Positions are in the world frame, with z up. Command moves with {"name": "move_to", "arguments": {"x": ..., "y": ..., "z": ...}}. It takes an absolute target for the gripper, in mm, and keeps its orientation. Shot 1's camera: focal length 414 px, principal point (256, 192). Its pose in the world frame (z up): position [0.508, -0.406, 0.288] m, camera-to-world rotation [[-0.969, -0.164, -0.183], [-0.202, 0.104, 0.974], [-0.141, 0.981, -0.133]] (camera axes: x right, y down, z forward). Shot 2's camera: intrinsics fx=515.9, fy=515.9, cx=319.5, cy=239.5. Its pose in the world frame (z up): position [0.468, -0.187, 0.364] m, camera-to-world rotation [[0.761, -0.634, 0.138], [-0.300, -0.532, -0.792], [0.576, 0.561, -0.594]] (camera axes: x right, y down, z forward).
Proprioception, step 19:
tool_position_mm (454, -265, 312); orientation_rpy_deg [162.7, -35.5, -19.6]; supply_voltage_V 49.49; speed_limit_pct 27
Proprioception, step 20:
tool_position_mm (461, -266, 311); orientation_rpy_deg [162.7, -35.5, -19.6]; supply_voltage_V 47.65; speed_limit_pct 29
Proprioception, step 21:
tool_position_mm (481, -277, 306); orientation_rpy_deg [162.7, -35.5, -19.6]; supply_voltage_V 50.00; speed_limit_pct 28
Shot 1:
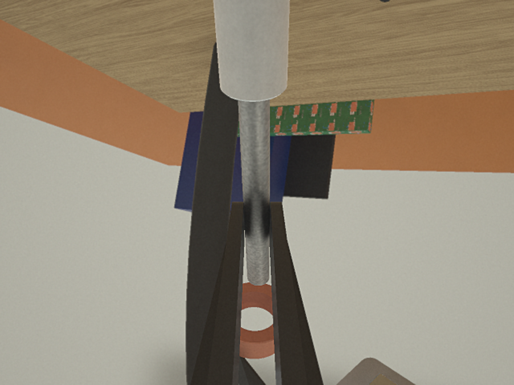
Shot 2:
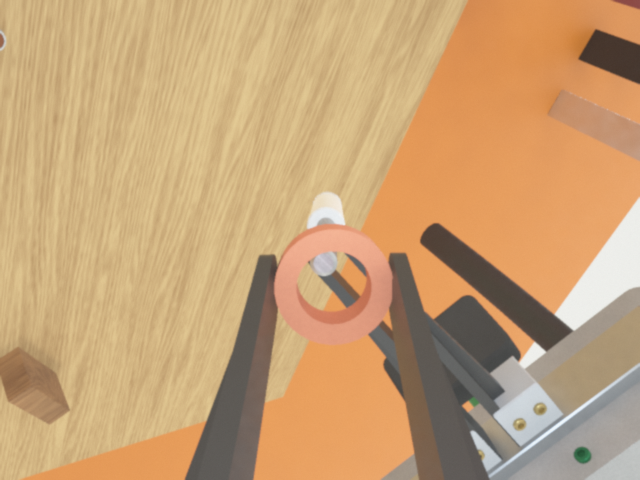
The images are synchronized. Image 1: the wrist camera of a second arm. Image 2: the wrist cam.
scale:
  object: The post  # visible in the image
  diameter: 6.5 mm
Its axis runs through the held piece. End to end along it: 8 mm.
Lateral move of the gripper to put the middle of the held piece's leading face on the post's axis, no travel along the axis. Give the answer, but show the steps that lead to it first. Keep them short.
Now at (481, -277, 306)
Move by (-1, 1, -1)
x: 481 - 1 = 480
y: -277 + 1 = -276
z: 306 - 1 = 305
=> {"name": "move_to", "arguments": {"x": 480, "y": -276, "z": 305}}
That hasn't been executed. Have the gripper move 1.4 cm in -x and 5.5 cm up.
{"name": "move_to", "arguments": {"x": 467, "y": -277, "z": 361}}
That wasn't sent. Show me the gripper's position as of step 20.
(461, -266, 311)
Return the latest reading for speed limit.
28%
